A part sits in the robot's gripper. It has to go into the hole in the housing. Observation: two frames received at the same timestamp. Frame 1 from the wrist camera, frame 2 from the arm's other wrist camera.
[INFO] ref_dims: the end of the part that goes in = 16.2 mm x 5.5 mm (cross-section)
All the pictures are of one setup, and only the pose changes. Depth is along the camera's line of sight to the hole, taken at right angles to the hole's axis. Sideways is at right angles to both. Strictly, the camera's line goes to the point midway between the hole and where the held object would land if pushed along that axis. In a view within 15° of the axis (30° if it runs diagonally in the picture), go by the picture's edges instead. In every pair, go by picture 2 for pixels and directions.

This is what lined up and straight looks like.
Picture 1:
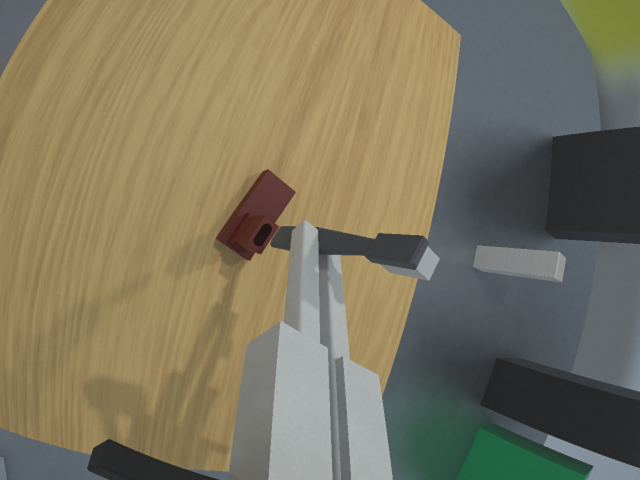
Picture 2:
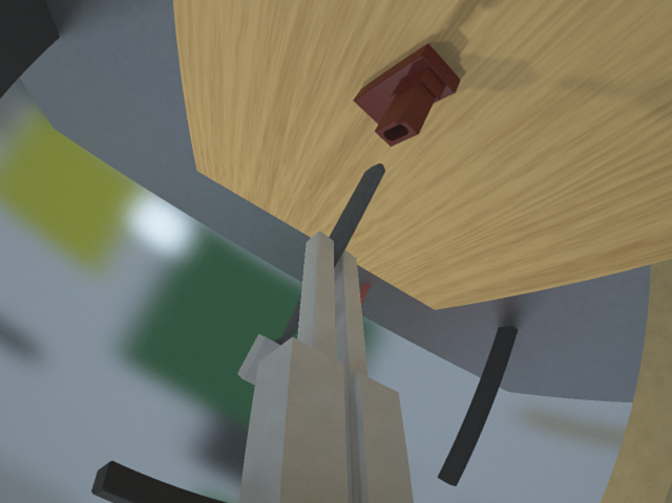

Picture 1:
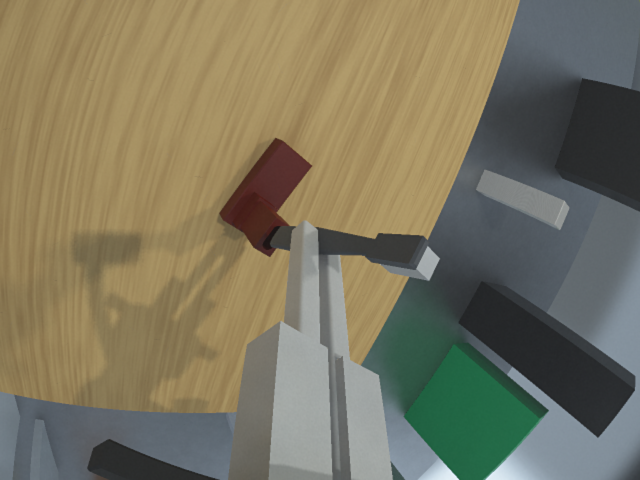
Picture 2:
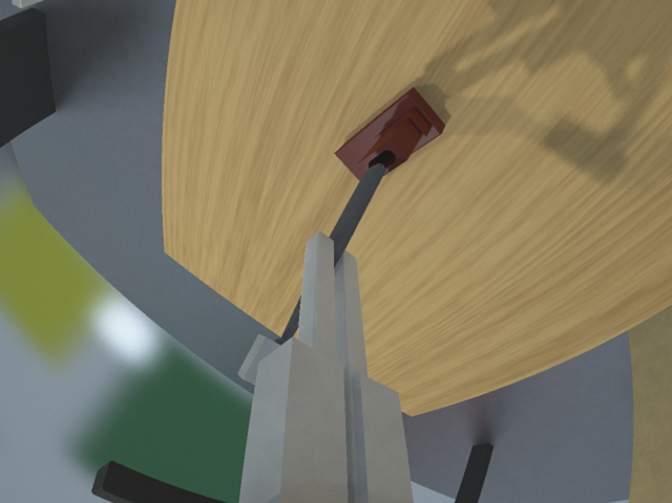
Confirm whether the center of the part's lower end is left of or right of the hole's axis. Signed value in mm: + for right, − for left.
0
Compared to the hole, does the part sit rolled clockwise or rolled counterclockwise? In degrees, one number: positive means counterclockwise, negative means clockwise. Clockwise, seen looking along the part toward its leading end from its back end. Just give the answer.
-4
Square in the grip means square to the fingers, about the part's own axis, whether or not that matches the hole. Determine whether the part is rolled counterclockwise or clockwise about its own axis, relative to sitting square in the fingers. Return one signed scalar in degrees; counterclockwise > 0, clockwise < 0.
0
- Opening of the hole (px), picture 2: (381, 161)
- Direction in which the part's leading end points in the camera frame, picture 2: [0.44, -0.83, 0.34]

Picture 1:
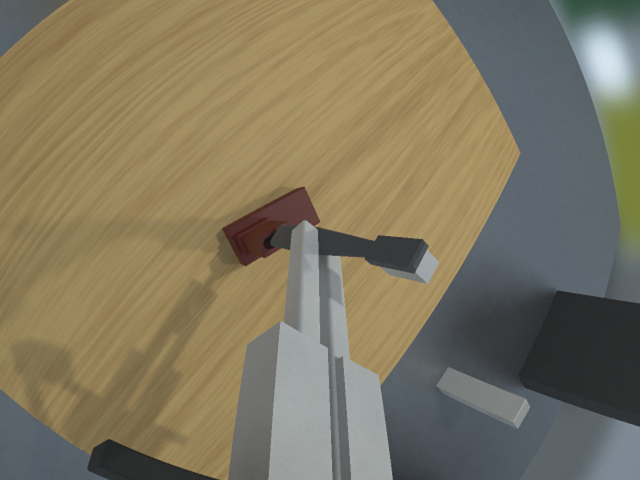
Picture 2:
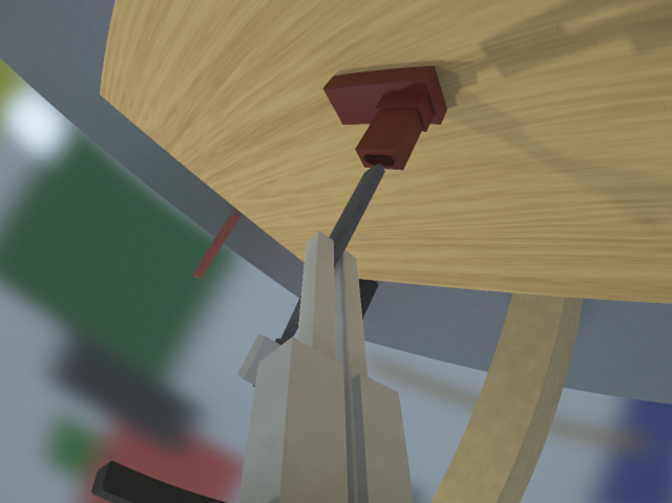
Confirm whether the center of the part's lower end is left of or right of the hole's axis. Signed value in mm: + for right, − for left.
+1
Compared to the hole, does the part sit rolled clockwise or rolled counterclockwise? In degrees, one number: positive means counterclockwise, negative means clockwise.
+27
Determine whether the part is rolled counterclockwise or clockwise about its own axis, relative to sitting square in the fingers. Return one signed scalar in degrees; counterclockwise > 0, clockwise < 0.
0
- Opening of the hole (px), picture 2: (378, 160)
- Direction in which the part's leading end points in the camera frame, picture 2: [0.44, -0.83, 0.35]

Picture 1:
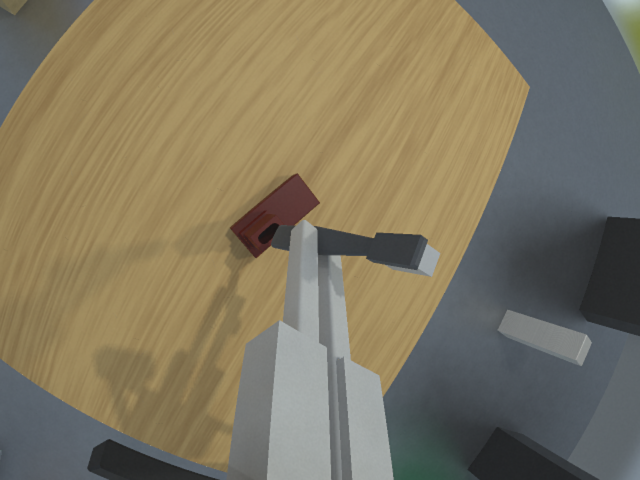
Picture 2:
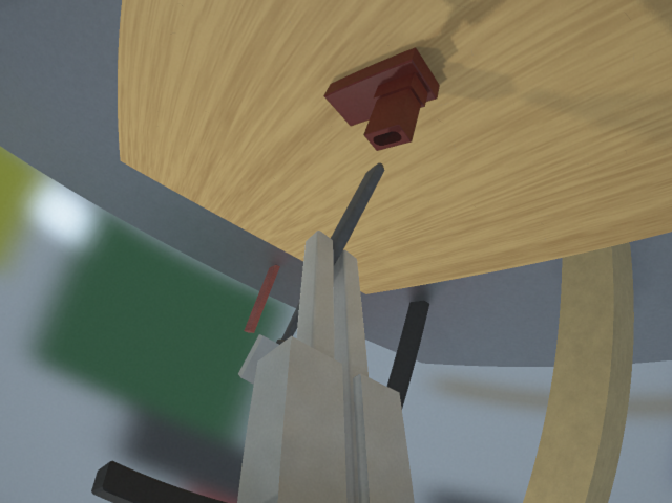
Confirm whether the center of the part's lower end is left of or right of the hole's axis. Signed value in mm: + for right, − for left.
0
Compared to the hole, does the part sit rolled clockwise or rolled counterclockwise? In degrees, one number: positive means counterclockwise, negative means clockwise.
+23
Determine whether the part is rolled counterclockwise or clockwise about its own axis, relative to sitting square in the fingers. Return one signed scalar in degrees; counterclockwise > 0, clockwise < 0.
+9
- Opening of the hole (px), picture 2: (387, 138)
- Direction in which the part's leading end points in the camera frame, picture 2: [0.44, -0.83, 0.34]

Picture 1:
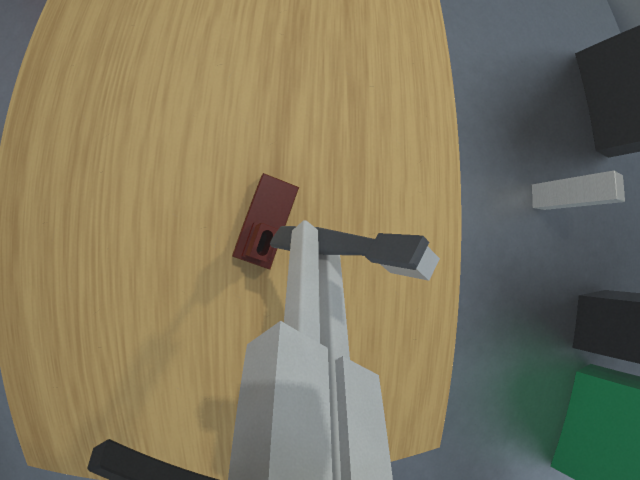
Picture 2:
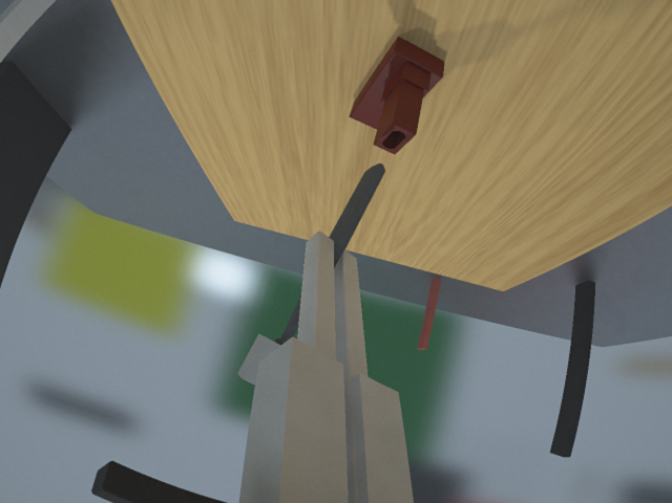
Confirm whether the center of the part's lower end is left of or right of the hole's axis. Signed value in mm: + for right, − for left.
-5
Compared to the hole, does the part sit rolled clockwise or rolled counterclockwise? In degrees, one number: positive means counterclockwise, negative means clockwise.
-15
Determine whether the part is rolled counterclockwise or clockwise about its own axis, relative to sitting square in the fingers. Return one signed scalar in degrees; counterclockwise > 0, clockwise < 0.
0
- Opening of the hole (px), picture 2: (393, 140)
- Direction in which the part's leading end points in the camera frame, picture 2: [0.44, -0.83, 0.34]

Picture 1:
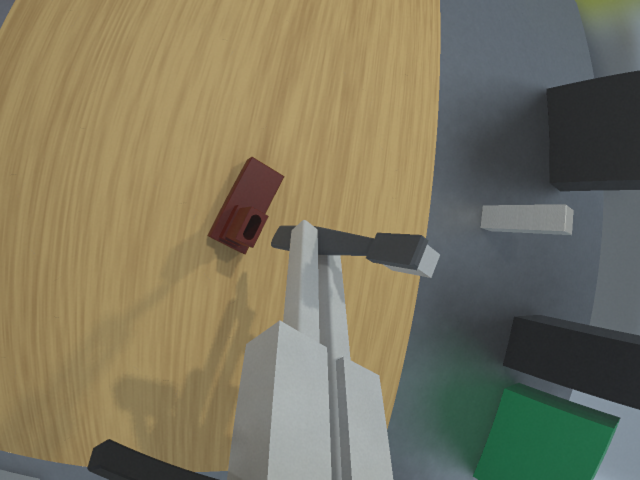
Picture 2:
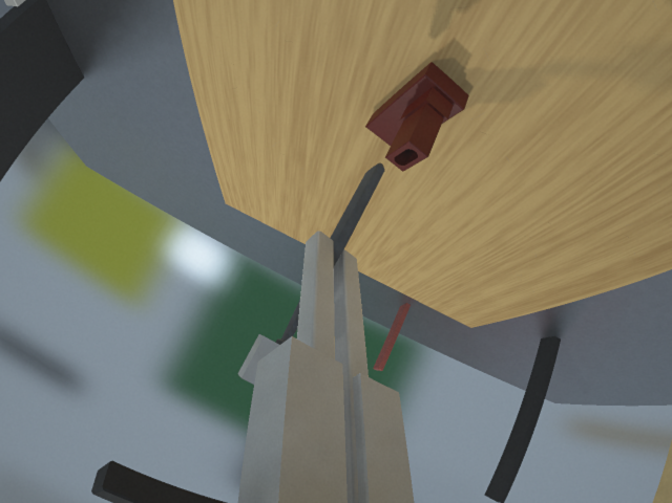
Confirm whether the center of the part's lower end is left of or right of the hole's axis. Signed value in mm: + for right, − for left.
-12
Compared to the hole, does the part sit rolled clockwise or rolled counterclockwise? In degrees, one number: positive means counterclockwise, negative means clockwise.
-1
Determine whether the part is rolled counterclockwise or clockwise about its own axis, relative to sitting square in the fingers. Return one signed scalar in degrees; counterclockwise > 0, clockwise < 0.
+7
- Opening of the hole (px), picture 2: (405, 157)
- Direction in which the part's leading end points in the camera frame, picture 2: [0.44, -0.83, 0.34]
